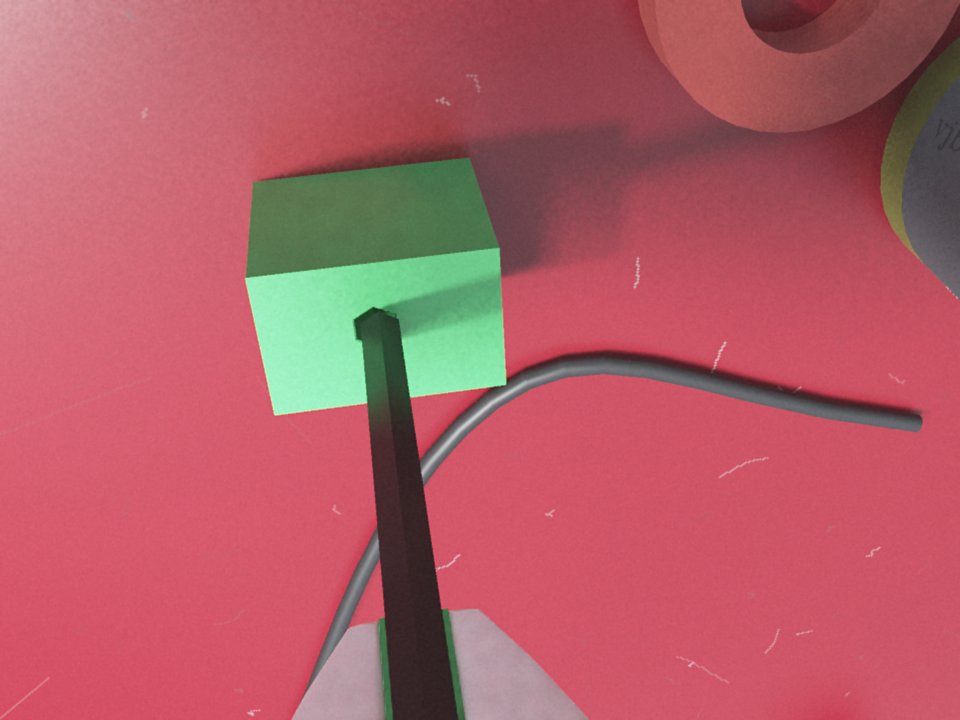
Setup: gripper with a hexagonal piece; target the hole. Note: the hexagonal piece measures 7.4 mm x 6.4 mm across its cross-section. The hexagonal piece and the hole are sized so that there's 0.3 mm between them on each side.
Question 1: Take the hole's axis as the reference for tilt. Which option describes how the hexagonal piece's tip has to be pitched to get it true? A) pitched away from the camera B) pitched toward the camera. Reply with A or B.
B
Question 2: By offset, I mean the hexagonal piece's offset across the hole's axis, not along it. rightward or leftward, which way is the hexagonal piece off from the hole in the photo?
rightward
